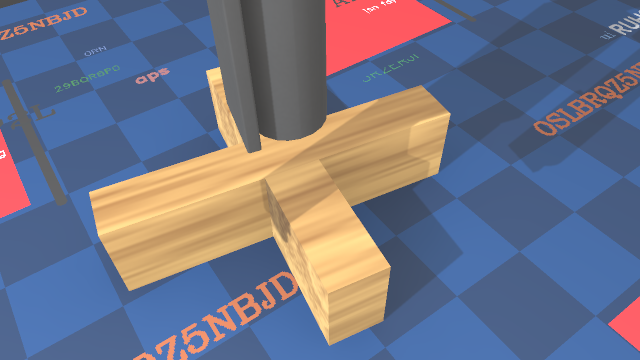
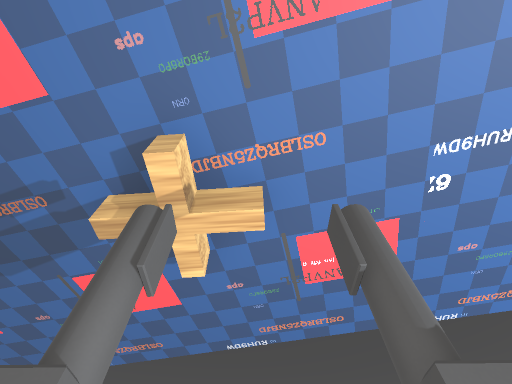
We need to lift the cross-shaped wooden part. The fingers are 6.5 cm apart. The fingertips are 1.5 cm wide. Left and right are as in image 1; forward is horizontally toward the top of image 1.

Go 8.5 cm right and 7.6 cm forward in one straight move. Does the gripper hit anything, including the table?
No.
